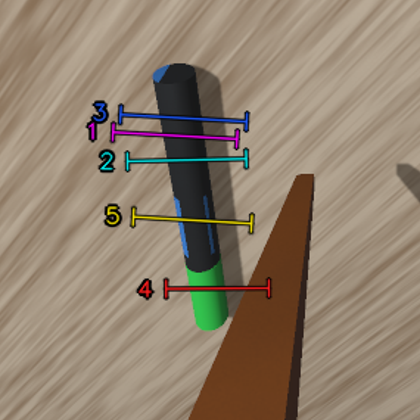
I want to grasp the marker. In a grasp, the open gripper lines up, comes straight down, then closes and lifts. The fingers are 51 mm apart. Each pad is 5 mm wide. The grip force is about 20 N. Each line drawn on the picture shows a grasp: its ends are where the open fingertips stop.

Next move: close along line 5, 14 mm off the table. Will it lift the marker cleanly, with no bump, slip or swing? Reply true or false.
false
